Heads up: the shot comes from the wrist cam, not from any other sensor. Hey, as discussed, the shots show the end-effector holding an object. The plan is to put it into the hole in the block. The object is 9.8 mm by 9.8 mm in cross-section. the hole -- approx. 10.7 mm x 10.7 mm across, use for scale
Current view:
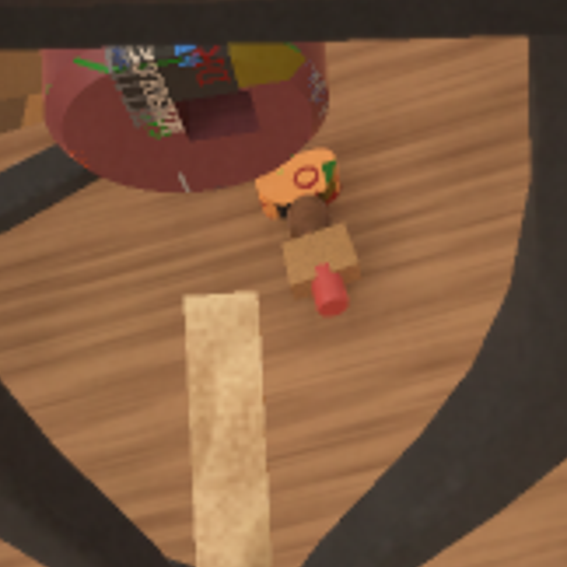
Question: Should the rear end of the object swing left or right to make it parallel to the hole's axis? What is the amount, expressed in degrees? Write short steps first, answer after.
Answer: Tip at (222, 308)
30 mm back along its center line: (233, 526)
If it were straight, that would be at (234, 525)
The difference has a component of 0.8 px left
At about 7.46 px/mm, that's 0.8 / 7.46 = 0.1 mm
Its rear end leans asin(0.1 / 30) = 0° that way
So: 0 deg
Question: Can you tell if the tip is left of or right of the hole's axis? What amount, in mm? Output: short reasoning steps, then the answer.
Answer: Tip at (222, 308), hole at (218, 116)
Gap along the axis ≈ 29.3 mm
Pushed straight in, it lands at (211, 101)
Its miss has a component of 5.7 px left
Scale that way ≈ 7.17 px/mm
Offset = 5.7 / 7.17 = 0.8 mm
So: left, 0.8 mm
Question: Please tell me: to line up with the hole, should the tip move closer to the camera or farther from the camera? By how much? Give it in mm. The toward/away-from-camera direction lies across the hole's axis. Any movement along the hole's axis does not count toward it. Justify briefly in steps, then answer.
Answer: Tip at (222, 308), hole at (218, 116)
Gap along the axis ≈ 29.3 mm
Pushed straight in, it lands at (211, 101)
Its miss has a component of 15.8 px closer to the camera
Scale that way ≈ 4.02 px/mm
Offset = 15.8 / 4.02 = 3.9 mm
So: farther, 3.9 mm
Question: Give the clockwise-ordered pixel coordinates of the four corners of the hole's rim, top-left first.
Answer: (173, 102), (249, 90), (261, 131), (189, 141)
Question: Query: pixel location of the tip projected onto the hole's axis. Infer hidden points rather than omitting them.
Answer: (229, 319)
